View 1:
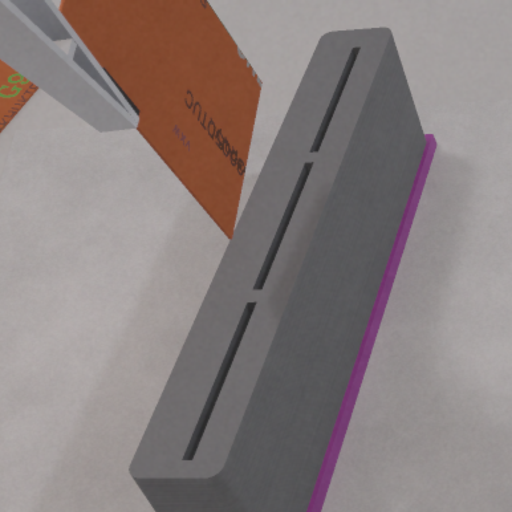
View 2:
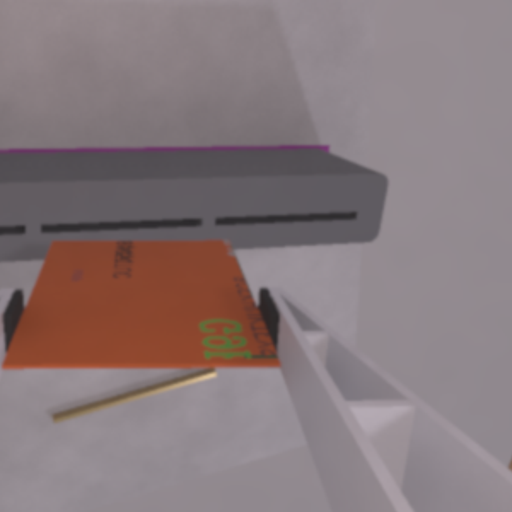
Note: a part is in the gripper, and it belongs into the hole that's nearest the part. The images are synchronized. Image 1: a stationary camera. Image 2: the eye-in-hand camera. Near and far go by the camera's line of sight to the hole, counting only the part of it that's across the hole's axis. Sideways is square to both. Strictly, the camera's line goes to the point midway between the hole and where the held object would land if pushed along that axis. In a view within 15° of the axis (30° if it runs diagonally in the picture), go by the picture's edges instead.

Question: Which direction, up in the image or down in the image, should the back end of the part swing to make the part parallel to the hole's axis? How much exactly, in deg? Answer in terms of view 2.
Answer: Down, 2 deg
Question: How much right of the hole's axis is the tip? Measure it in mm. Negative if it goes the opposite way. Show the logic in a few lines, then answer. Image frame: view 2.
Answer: Tip at [141, 241], hole at [123, 225]
Gap along the axis ≈ 25.2 mm
Pushed straight in, it lands at [121, 218]
Its miss has a component of 2.3 px left
Scale that way ≈ 2.89 px/mm
Offset = 2.3 / 2.89 = 0.8 mm
Answer: -0.8
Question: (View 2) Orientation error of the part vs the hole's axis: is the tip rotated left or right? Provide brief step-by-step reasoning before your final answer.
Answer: Tip at [141, 241]
50 mm back along its center line: [141, 300]
If it were straight, that would be at [194, 304]
The difference has a component of 51.5 px left
At about 3.97 px/mm, that's 51.5 / 3.97 = 13.0 mm
Its back end leans asin(13.0 / 50) = 15° that way, so its tip points right
Answer: Right
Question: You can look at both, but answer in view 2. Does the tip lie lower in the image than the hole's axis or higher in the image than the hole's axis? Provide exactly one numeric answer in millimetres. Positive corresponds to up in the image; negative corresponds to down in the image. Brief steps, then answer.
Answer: Tip at [141, 241], hole at [123, 225]
Gap along the axis ≈ 25.2 mm
Pushed straight in, it lands at [121, 218]
Its miss has a component of 7.0 px up in the image
Scale that way ≈ 2.87 px/mm
Offset = 7.0 / 2.87 = 2.4 mm
Answer: 2.4
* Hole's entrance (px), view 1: [284, 223]
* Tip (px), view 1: [246, 158]
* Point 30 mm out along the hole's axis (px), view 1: [249, 143]
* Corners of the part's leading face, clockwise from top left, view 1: [259, 87], [262, 86], [233, 235], [230, 235]
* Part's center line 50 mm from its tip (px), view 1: [159, 41]
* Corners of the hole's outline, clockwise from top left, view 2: [40, 224], [202, 218], [201, 226], [41, 233]
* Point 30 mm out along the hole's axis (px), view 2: [147, 254]
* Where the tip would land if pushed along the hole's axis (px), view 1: [276, 225]
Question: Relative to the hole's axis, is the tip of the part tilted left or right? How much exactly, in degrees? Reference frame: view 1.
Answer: Right, 9 deg
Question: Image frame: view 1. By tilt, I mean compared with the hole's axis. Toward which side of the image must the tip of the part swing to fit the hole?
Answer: Left
